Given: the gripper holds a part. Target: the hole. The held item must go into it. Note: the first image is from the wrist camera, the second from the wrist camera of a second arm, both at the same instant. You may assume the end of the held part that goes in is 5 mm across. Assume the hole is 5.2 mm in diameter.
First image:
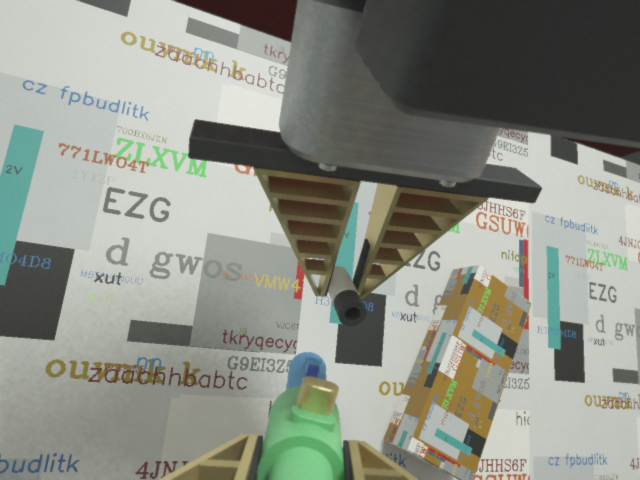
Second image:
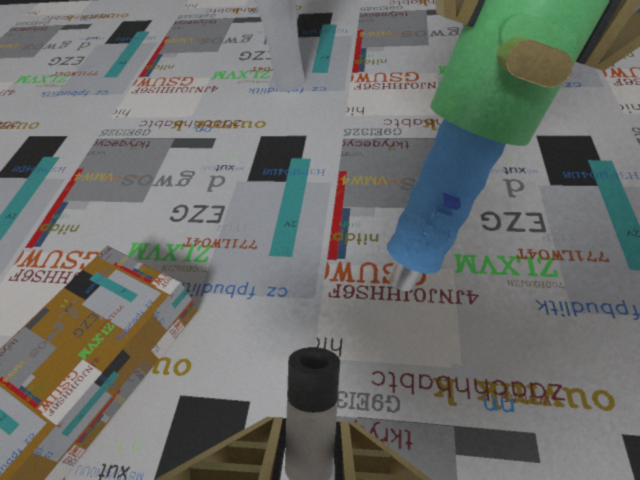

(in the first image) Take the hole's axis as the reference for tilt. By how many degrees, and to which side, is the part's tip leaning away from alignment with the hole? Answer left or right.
5 degrees, right
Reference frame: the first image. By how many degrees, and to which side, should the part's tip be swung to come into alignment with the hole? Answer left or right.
5 degrees, left
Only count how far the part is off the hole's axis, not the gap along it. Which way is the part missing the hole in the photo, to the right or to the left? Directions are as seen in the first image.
It's missing it to the left.
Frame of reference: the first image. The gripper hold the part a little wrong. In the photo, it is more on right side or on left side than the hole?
Left side
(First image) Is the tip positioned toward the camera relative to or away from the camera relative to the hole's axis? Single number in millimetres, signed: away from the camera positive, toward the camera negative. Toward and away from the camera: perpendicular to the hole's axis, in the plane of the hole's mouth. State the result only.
+0.3
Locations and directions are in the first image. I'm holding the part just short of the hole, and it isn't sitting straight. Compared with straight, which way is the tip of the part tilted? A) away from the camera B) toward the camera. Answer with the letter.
A
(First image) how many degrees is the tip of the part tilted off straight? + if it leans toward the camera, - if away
-20°
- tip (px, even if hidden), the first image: [308, 360]
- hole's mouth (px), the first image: [352, 314]
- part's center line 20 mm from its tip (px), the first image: [306, 394]
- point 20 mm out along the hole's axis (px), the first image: [371, 357]
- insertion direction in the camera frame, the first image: [-0.20, -0.43, 0.88]
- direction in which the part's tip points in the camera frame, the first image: [-0.01, -0.14, 0.99]
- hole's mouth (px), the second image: [314, 360]
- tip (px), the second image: [400, 282]
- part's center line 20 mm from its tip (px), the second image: [447, 186]
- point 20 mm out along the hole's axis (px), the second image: [320, 249]
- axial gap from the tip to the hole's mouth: 12.3 mm
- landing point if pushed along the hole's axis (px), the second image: [394, 342]
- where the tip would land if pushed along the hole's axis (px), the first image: [301, 333]
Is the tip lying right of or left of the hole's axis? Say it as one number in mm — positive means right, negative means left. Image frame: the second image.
+14.1
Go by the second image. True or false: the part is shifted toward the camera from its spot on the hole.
False
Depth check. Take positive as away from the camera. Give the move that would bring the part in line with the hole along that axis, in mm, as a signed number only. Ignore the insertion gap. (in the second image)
-9.1
